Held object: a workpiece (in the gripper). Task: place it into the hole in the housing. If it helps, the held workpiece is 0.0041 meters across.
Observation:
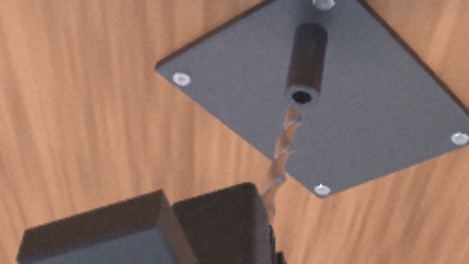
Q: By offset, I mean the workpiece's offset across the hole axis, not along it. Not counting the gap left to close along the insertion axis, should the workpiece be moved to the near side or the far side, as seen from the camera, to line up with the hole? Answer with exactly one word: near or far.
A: far
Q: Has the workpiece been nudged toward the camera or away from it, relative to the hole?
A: Toward it
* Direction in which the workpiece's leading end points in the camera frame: [0.23, -0.63, 0.74]
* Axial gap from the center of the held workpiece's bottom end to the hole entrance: 9 mm
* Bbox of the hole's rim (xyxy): [292, 91, 311, 104]
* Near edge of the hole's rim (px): (302, 91)
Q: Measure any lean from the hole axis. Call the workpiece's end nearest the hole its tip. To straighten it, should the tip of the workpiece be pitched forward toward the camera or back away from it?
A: The tip should be pitched forward toward the camera.
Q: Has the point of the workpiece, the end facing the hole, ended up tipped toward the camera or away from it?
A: Away from it
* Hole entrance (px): (301, 98)
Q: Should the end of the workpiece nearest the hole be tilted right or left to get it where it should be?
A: left
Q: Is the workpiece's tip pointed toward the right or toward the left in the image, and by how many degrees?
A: Toward the right, 5°
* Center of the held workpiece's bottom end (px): (296, 113)
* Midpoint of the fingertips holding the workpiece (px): (237, 252)
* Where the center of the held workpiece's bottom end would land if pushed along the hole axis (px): (301, 82)
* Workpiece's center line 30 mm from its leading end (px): (267, 203)
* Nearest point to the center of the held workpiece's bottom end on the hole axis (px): (296, 129)
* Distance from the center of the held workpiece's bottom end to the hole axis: 5 mm
